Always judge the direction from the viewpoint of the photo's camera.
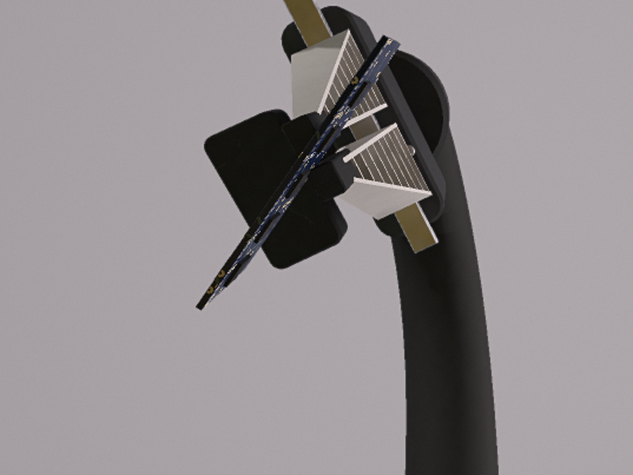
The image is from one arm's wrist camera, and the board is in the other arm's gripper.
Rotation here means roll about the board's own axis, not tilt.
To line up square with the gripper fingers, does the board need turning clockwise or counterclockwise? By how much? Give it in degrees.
Clockwise, 29°
